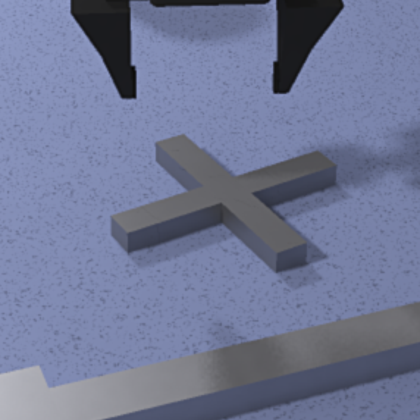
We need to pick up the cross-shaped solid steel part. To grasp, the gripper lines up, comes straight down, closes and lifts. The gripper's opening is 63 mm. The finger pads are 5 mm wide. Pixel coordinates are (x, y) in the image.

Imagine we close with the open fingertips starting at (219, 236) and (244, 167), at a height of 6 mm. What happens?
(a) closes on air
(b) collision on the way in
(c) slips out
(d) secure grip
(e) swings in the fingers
d
